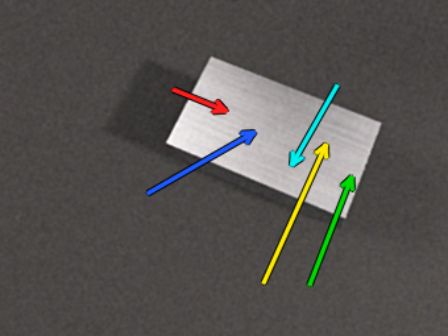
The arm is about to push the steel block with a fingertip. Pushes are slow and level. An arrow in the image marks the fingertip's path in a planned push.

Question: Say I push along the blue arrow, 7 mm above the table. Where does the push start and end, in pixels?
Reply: From [148, 192] to [253, 132]

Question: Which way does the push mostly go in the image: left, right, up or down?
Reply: right

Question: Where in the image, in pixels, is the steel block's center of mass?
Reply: [279, 147]

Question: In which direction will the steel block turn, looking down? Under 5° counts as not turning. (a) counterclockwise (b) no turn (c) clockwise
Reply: c
